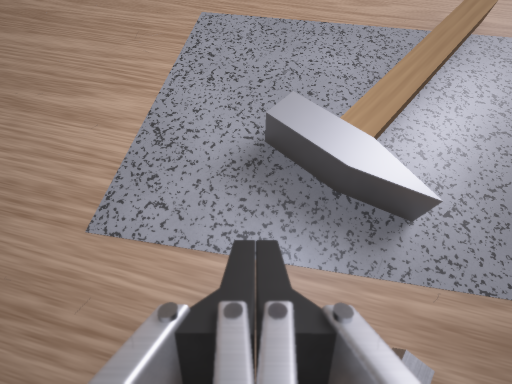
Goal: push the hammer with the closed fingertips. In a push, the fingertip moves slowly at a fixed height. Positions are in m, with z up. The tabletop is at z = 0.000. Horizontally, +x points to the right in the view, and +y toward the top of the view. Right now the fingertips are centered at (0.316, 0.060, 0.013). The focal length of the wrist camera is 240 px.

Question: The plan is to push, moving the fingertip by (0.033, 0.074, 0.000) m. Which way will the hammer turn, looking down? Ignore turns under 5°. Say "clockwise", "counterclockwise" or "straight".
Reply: clockwise

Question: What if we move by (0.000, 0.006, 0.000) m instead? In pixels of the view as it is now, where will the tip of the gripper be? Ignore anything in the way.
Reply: (255, 252)

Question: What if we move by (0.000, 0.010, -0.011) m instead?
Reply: (255, 249)
